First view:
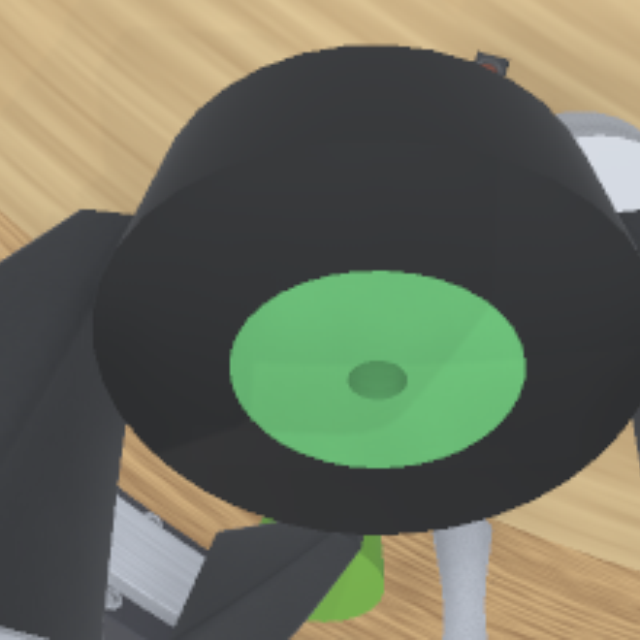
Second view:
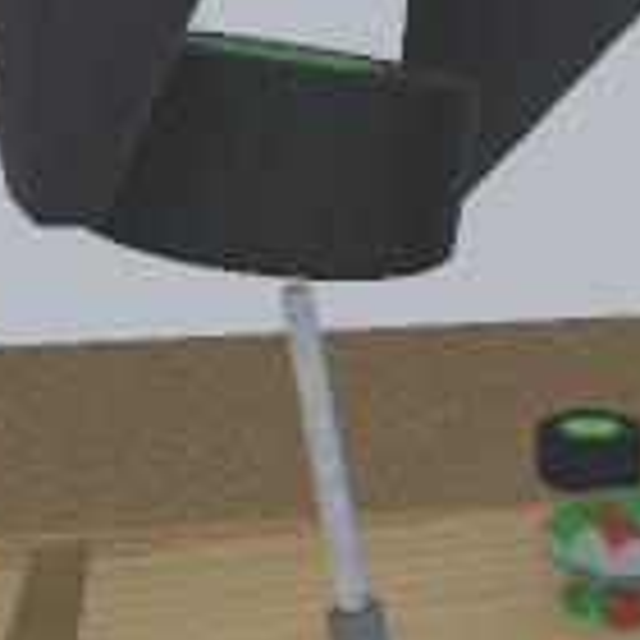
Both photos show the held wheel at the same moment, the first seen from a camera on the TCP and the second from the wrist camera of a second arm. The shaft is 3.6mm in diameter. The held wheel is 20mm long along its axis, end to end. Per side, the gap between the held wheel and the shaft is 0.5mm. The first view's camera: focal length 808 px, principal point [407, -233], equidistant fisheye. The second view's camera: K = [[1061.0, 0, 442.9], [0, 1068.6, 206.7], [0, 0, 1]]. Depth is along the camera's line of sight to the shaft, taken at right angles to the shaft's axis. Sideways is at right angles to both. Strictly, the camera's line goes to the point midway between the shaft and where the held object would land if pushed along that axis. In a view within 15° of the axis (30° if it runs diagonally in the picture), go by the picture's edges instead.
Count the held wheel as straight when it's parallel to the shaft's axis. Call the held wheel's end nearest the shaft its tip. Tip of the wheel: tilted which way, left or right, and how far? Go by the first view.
16.7° to the left
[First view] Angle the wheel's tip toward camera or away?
away
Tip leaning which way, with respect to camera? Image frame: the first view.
Toward the camera.
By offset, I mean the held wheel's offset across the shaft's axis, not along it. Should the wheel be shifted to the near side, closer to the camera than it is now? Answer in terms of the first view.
No
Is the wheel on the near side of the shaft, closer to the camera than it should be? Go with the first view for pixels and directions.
Yes
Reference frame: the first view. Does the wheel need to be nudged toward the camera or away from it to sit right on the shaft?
Away from it
